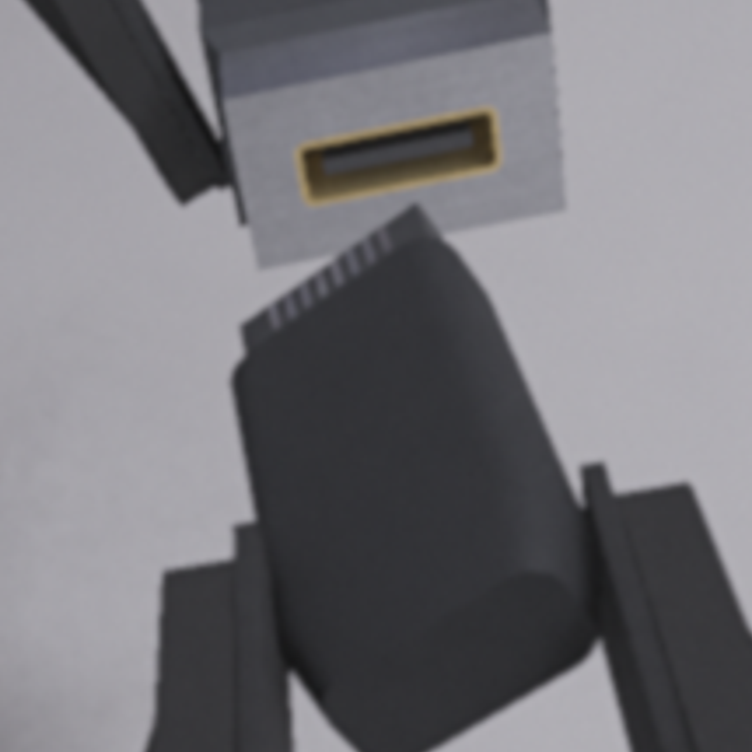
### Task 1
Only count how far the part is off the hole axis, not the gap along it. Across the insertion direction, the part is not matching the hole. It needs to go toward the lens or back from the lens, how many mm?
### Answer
Back from the lens, 3.8 mm.
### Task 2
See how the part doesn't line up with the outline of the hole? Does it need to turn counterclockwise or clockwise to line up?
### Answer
clockwise
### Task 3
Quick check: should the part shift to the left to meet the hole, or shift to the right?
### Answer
It should shift to the right.
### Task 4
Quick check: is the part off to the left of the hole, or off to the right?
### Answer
It's off to the left.
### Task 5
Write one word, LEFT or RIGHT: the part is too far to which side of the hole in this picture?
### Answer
LEFT
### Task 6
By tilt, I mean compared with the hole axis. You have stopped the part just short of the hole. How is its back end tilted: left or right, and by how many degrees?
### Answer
Right, 3.8°
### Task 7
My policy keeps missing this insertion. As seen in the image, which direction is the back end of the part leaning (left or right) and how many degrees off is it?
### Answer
Right, 3.8 degrees
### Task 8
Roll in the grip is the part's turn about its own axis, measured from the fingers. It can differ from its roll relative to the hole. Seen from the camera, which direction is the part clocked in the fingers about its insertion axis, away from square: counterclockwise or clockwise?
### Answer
counterclockwise
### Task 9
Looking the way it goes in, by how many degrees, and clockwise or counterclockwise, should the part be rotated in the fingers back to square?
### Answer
It should be rotated 24.6° clockwise back to square.
